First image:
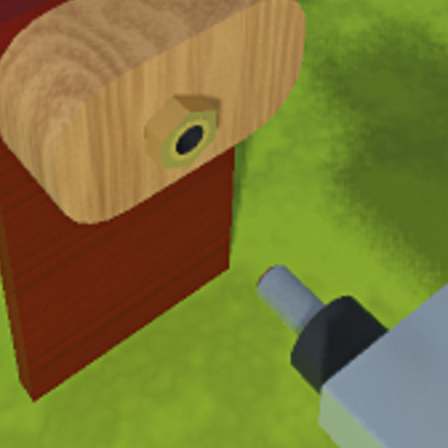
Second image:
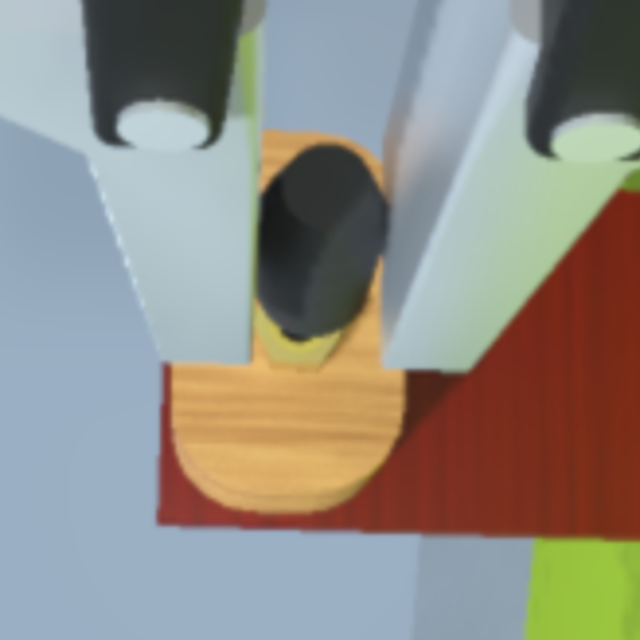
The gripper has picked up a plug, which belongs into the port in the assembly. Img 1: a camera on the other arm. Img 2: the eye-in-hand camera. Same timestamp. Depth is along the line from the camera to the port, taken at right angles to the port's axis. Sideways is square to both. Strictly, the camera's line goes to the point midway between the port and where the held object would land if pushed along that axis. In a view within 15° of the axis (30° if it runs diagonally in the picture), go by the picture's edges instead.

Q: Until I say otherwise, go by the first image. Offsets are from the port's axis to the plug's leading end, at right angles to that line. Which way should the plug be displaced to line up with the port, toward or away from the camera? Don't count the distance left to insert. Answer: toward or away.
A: away
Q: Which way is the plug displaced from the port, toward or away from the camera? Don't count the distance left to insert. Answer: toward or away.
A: toward
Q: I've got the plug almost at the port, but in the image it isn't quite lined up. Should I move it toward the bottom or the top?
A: top
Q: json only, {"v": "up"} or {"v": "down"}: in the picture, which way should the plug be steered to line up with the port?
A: {"v": "up"}
